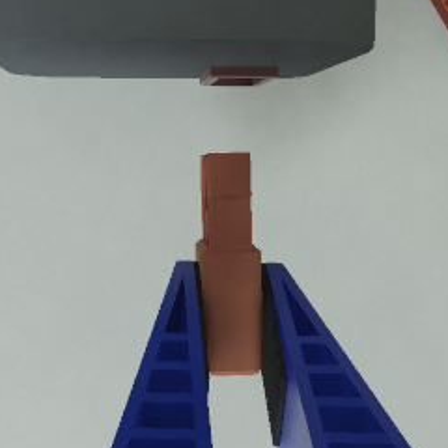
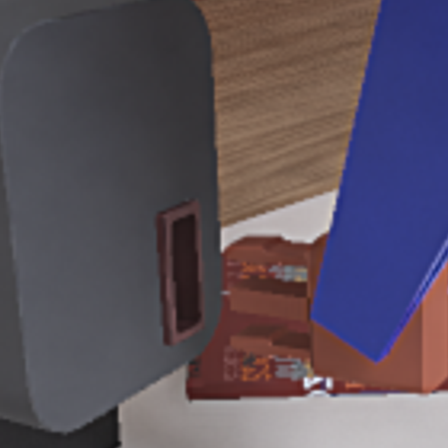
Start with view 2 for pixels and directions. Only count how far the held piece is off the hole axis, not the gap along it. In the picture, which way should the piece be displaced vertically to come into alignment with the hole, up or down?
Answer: Up

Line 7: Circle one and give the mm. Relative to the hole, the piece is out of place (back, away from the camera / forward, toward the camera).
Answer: Forward, toward the camera, 2 mm

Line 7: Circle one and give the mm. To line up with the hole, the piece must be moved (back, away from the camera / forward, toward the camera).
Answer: Back, away from the camera, 2 mm

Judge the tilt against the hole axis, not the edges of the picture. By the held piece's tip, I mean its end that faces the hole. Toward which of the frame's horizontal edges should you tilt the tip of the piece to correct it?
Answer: Toward the top edge

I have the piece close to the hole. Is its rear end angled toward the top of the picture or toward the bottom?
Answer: Top

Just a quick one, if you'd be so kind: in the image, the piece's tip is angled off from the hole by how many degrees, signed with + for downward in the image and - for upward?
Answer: +2.0°
